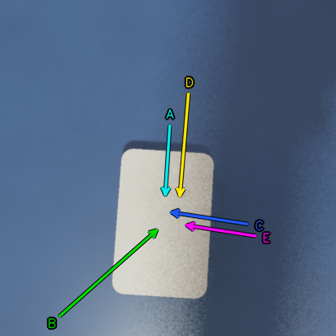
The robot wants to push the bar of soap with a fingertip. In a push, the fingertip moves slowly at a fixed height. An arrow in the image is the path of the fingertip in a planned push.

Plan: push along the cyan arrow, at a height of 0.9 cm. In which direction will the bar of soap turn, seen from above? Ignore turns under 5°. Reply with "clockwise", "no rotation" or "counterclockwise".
no rotation
